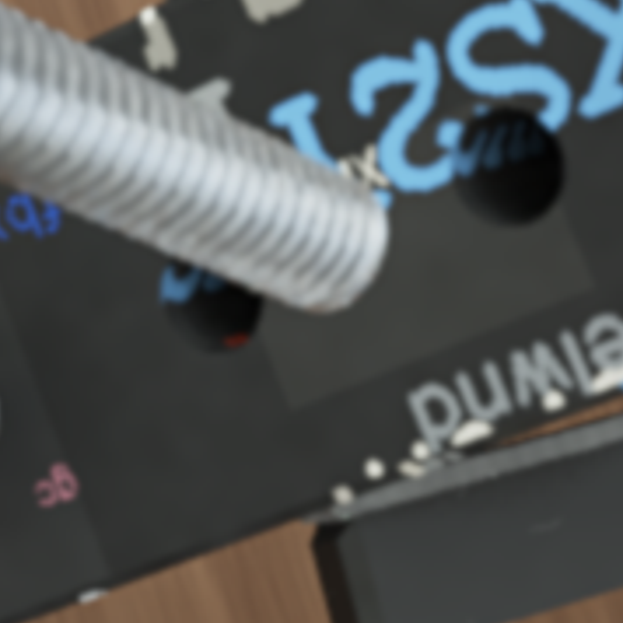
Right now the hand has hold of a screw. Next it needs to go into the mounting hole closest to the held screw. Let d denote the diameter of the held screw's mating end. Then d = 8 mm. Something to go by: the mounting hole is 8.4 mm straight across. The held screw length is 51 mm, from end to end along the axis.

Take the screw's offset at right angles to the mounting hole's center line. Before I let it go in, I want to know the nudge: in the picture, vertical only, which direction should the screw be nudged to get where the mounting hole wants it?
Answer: Up
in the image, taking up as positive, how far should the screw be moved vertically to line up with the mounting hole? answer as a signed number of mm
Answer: +1.5 mm
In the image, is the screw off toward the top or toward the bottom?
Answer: Bottom
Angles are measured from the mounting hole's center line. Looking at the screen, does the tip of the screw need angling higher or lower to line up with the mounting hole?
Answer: Higher
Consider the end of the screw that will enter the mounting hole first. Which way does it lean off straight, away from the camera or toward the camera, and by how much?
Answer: Toward the camera, 8°
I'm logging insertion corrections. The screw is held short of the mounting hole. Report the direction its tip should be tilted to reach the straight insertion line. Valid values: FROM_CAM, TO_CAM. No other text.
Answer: FROM_CAM
